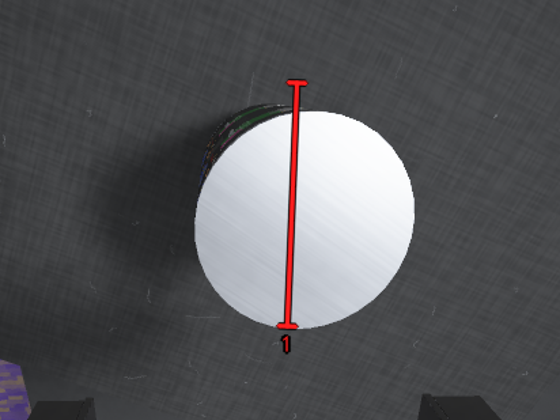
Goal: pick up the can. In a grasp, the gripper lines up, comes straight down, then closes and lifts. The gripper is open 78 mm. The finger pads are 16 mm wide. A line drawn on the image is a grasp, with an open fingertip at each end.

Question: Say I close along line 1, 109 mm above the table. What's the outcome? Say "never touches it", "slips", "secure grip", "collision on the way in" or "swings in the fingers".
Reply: secure grip
